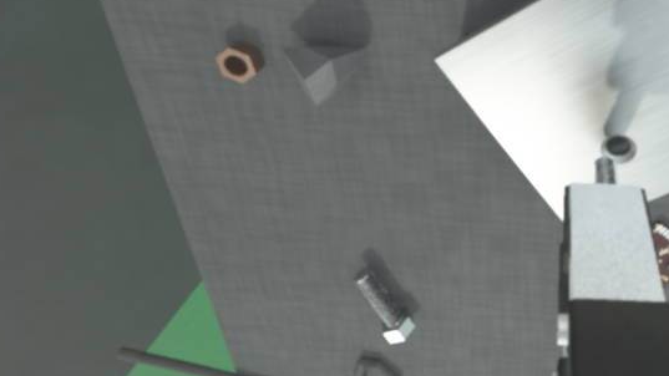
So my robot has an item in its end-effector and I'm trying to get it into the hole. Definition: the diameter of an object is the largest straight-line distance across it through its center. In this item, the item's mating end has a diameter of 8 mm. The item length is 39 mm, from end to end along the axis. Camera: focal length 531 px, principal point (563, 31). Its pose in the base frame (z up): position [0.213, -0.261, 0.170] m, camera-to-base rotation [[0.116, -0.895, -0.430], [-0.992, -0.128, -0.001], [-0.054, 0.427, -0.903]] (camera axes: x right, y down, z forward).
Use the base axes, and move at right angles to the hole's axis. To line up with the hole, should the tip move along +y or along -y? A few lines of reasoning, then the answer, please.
Move right ≈ 4.7 mm, along [0.19, -0.98, 0.00]
Move to the far side ≈ -0.2 mm, along [-0.98, -0.19, 0.00]
y: 4.7 × -0.98 + -0.2 × -0.19 = -4.6 mm
Answer: -y
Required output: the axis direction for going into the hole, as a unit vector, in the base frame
[0.00, 0.00, -1.00]
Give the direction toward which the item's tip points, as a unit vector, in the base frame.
[0.00, 0.00, -1.00]
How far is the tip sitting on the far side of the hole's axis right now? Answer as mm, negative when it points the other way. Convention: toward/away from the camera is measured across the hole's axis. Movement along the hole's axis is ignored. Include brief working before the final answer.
Tip at (605, 164), hole at (618, 149)
Gap along the axis ≈ 7.5 mm
Pushed straight in, it lands at (604, 150)
Its miss has a component of 0.4 px to the far side
Scale that way ≈ 2.36 px/mm
Offset = 0.4 / 2.36 = 0.2 mm
Answer: 0.2
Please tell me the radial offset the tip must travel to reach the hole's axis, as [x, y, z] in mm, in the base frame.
[1.0, -4.6, 0.0]
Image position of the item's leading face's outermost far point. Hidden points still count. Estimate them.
(605, 174)
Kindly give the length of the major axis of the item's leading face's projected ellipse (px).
23
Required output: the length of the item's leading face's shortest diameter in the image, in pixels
18
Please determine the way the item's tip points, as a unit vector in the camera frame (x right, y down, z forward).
[0.05, -0.43, 0.90]
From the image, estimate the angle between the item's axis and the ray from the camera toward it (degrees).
39
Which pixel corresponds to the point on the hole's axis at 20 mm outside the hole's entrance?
(621, 190)
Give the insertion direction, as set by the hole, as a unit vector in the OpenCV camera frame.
[0.05, -0.43, 0.90]
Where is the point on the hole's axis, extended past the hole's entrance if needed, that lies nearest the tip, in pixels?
(619, 164)
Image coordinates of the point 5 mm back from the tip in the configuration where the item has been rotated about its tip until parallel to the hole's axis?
(605, 175)
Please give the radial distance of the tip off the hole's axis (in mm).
4.7
